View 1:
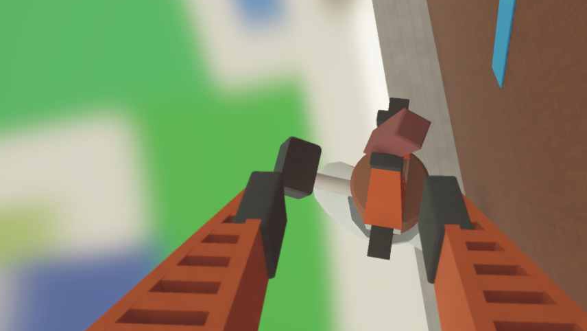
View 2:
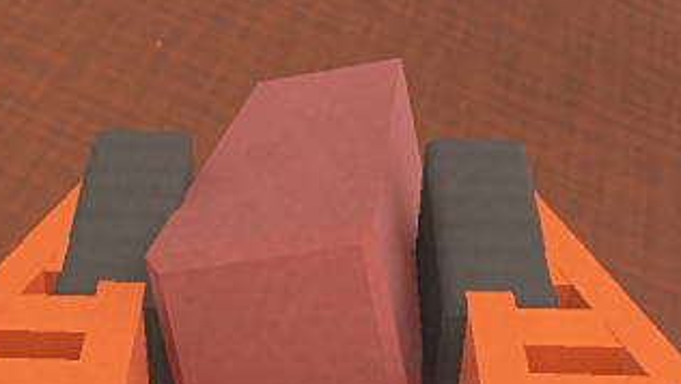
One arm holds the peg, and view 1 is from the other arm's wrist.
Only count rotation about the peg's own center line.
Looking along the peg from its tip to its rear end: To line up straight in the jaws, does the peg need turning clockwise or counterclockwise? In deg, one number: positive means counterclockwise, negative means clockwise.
12.7
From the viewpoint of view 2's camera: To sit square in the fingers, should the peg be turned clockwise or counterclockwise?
clockwise
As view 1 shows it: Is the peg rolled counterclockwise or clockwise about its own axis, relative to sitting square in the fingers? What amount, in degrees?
clockwise, 12.7 deg
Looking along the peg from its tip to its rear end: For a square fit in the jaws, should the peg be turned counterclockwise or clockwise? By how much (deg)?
counterclockwise, 12.7 deg
